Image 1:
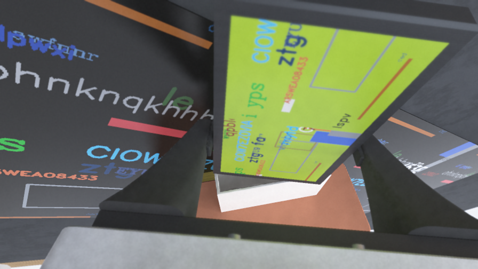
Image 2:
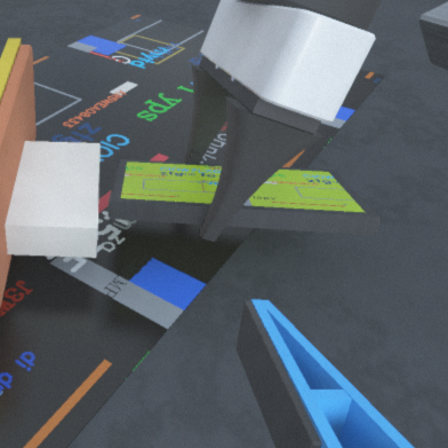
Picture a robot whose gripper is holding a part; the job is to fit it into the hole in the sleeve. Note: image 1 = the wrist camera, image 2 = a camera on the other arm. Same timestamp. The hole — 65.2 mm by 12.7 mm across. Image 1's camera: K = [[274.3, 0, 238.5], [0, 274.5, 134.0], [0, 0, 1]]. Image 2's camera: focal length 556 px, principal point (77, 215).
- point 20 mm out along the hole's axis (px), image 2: (141, 197)
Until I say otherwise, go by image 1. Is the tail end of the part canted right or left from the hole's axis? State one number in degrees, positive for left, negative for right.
-5
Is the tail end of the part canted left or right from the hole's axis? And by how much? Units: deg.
5° right
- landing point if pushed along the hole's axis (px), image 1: (265, 177)
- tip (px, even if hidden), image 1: (266, 173)
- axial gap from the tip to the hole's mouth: 7 mm
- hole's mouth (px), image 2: (98, 195)
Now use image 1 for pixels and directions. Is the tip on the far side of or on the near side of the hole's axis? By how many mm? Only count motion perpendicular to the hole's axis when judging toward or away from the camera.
4 mm to the near side
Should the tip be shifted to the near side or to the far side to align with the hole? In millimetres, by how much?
4 mm to the far side
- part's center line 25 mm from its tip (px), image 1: (275, 154)
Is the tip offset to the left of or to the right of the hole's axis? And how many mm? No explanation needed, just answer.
3 mm left
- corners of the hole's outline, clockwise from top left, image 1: (216, 171), (320, 153), (327, 172), (219, 191)
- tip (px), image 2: (113, 185)
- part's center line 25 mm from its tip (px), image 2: (166, 188)
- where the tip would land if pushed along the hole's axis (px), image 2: (98, 185)
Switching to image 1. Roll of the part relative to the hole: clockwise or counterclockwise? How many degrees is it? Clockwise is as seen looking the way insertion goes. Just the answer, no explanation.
15° clockwise
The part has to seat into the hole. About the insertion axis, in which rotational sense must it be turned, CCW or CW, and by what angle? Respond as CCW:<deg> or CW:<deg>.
CCW:15
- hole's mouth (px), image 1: (272, 172)
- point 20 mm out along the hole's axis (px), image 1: (275, 157)
